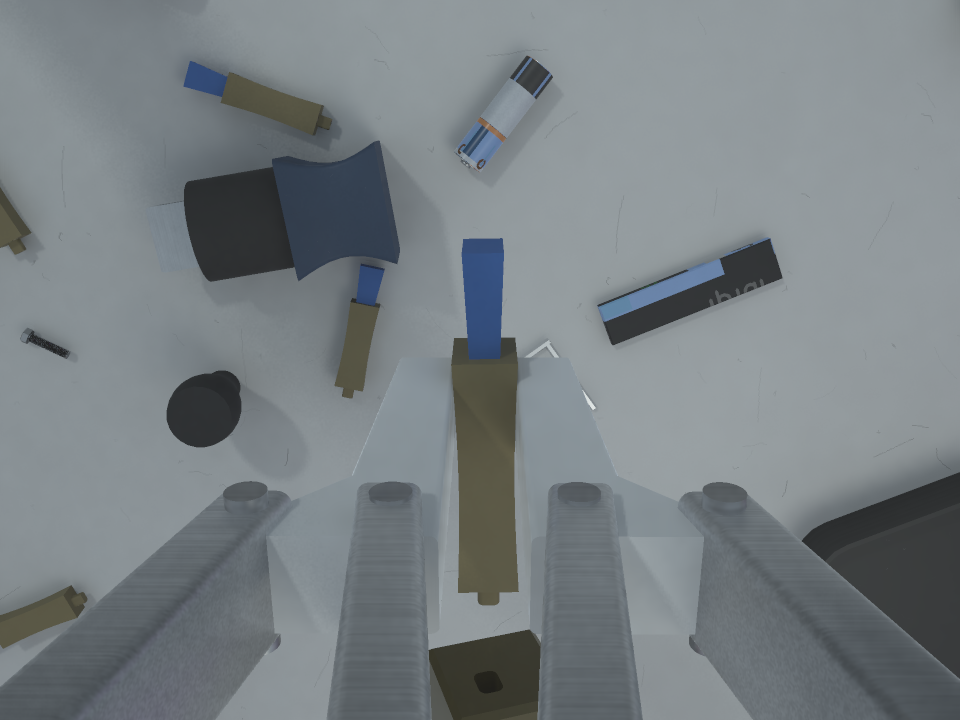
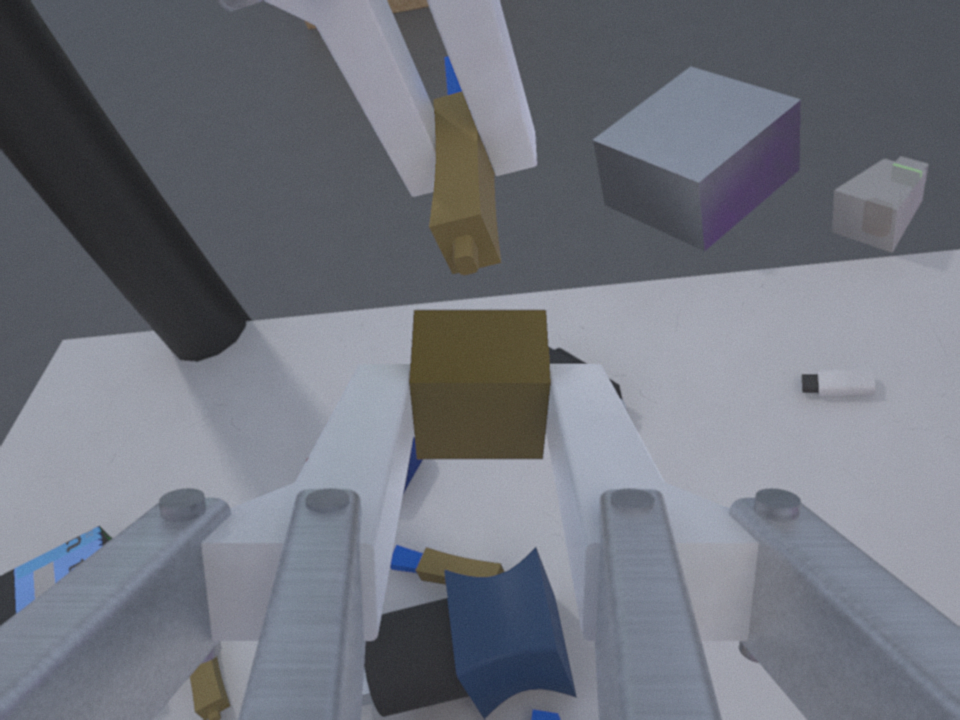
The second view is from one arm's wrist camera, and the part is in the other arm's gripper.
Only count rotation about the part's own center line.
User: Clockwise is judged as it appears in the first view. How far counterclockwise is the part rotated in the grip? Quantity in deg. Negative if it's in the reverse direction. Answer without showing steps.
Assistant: 0
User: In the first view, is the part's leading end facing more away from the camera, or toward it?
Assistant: Away
